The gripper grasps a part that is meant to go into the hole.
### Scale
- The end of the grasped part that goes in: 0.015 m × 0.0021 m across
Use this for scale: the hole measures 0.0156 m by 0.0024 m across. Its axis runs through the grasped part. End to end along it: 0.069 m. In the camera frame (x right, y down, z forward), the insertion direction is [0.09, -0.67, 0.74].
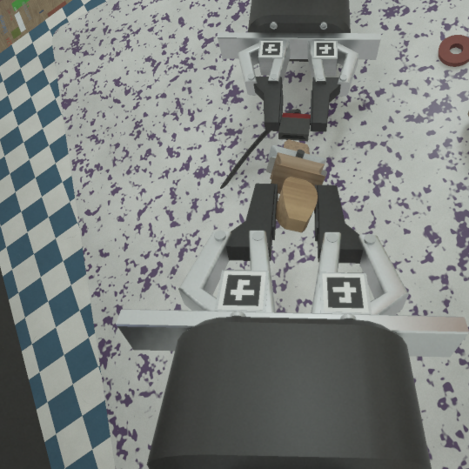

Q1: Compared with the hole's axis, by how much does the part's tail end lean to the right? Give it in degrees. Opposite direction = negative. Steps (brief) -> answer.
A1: Tip at [297, 143]
50 mm back along its center line: [296, 197]
If it were straight, that would be at [288, 203]
The difference has a component of 7.0 px to the right
At about 2.14 px/mm, that's 7.0 / 2.14 = 3.3 mm
Its tail end leans asin(3.3 / 50) = 4° that way, so its tip points to the left
Answer: 4

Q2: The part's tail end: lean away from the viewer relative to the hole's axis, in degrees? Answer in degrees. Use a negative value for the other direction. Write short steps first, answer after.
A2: If it were straight, the part would be seen about 35° from end-on
It's seen about 30° from end-on
Its tail end leans 35 - 30 = 5° toward the viewer, so its tip points away from the viewer
Answer: -5

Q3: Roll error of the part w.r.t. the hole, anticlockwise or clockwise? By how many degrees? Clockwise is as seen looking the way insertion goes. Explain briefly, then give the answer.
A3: Across its tip, its midline runs from [285, 140] to [308, 146]
Matched to the hole, that would run from [285, 143] to [309, 143]
So it's rolled about 15° clockwise
Answer: 15 deg clockwise

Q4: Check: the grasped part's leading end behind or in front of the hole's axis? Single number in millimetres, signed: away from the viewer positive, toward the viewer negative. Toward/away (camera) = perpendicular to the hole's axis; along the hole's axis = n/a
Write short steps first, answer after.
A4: Tip at [297, 143], hole at [293, 136]
Gap along the axis ≈ 12.1 mm
Pushed straight in, it lands at [299, 131]
Its miss has a component of 6.1 px toward the viewer
Scale that way ≈ 1.41 px/mm
Offset = 6.1 / 1.41 = 4.3 mm
Answer: -4.3

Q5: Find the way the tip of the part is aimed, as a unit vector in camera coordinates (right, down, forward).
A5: [0.01, -0.62, 0.79]

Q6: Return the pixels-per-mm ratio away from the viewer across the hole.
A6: 1.4

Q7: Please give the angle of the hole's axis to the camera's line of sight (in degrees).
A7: 34
